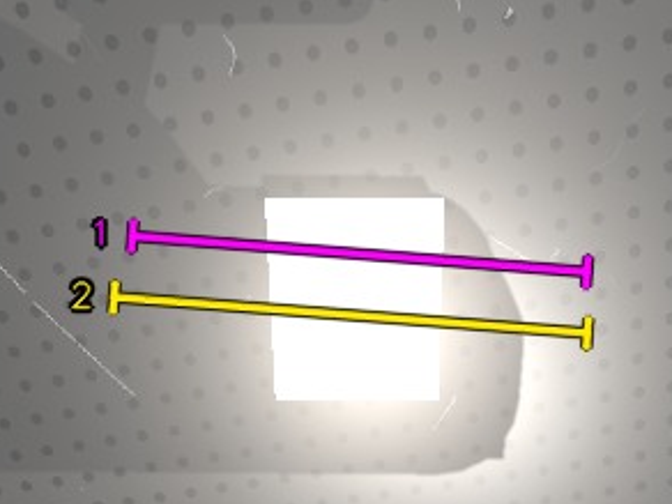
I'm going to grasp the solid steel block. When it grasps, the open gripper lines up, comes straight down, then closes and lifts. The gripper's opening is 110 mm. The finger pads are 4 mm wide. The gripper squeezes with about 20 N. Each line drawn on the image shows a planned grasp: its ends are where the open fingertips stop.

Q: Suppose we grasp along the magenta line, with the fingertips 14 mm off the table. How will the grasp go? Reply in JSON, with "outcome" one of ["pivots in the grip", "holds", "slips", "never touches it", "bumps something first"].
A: {"outcome": "holds"}
